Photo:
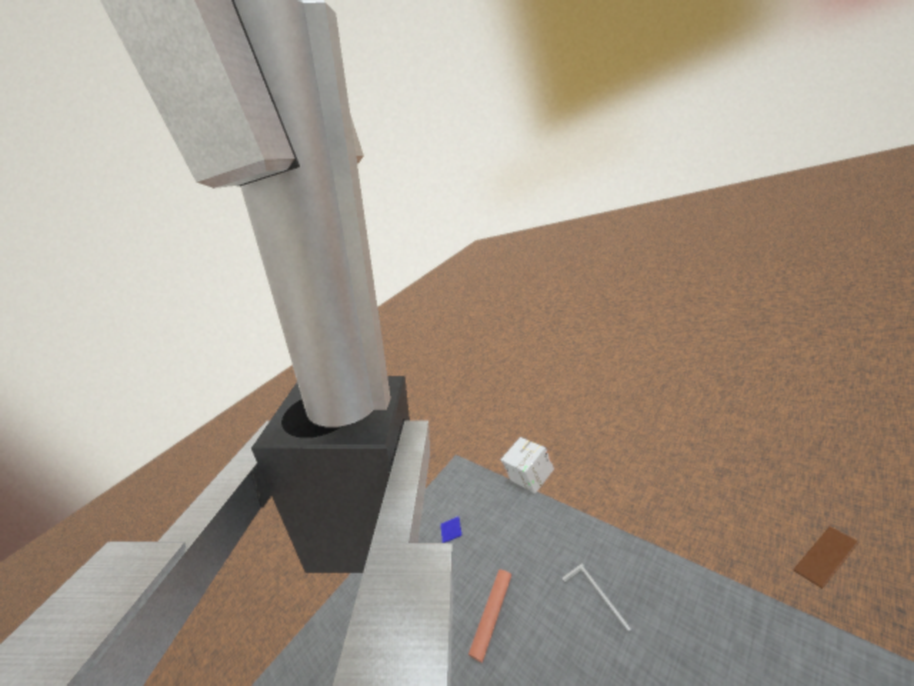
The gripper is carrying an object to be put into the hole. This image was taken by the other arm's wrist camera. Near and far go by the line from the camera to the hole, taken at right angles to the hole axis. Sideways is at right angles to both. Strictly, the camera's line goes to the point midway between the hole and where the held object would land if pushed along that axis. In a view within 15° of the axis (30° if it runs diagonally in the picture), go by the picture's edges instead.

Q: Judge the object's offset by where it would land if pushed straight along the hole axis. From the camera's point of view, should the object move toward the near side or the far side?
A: Toward the far side.
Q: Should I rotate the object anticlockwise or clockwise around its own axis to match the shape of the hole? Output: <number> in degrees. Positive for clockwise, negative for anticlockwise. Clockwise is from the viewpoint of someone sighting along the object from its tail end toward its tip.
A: -2
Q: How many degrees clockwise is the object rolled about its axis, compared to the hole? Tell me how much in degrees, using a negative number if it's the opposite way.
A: 2
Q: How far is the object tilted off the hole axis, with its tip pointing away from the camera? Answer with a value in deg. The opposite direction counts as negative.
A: -2
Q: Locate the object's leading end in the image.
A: (343, 405)
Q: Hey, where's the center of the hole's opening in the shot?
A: (319, 412)
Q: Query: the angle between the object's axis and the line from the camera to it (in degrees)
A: 55
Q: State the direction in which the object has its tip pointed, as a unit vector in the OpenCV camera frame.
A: [0.02, 0.87, 0.49]
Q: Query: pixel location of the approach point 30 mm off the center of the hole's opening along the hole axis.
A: (298, 338)
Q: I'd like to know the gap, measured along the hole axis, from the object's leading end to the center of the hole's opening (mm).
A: 7.9
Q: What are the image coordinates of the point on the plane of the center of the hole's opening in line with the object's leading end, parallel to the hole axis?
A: (347, 423)
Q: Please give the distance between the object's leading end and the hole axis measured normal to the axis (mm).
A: 12.9
